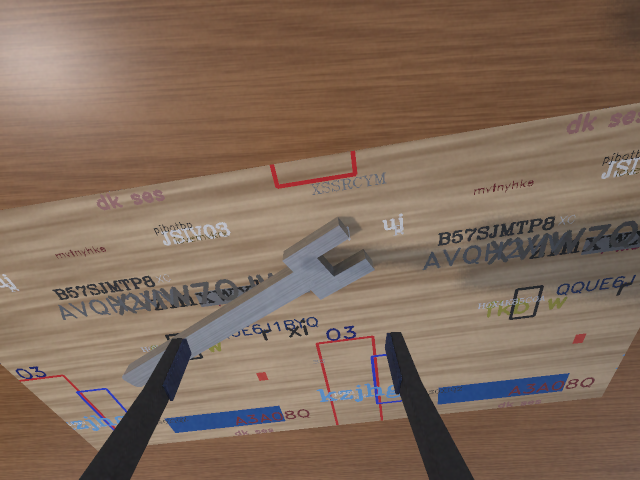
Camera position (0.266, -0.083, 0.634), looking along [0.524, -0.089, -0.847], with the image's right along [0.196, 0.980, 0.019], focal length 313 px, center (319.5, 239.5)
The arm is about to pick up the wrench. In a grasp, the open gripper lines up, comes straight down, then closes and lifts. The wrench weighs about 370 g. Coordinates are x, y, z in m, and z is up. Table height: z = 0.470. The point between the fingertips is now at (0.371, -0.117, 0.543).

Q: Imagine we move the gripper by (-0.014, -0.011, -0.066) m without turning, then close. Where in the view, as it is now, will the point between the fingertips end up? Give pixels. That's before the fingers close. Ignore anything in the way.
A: (271, 240)

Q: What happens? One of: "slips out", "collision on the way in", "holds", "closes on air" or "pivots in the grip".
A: collision on the way in

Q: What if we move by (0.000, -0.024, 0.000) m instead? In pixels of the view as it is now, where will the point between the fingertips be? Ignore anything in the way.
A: (234, 351)

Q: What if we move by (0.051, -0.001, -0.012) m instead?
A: (310, 386)

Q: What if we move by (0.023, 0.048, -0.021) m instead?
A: (392, 325)

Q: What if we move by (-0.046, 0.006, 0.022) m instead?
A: (263, 296)
